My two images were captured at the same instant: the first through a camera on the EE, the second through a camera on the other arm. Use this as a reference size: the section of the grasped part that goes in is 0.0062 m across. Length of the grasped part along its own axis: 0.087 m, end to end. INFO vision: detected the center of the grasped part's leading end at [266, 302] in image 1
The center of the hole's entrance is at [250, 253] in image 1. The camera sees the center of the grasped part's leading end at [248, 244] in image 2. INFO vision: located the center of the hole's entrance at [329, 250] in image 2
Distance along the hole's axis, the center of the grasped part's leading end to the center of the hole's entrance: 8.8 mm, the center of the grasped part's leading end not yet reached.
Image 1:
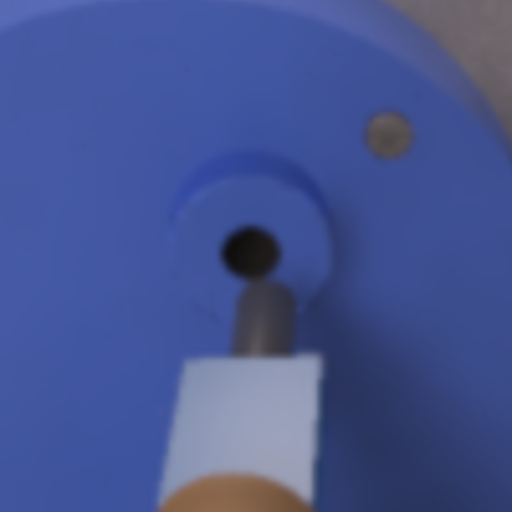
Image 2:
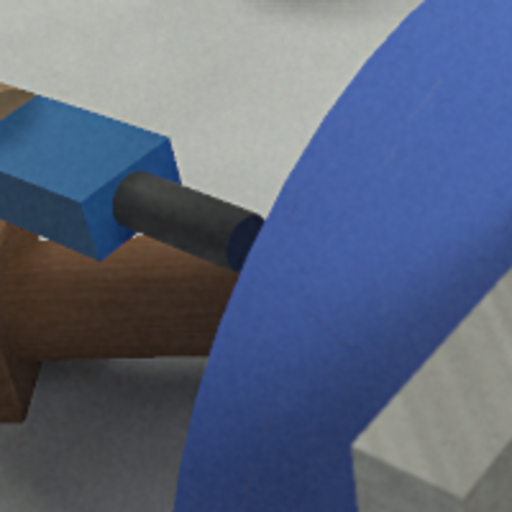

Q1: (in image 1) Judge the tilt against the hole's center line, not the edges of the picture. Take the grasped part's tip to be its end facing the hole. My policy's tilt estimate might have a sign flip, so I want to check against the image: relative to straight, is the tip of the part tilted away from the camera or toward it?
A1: The tip is tilted toward the camera.

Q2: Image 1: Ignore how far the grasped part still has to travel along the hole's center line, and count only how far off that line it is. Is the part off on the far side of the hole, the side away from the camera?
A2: Yes
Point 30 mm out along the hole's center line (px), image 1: [254, 387]
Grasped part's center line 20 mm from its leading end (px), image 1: [253, 413]
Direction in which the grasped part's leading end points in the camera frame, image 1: [-0.01, -0.52, 0.85]
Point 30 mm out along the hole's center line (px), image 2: [95, 162]
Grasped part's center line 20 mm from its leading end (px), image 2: [113, 190]
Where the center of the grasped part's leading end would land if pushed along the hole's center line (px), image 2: [322, 273]
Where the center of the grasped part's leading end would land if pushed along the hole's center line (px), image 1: [265, 267]
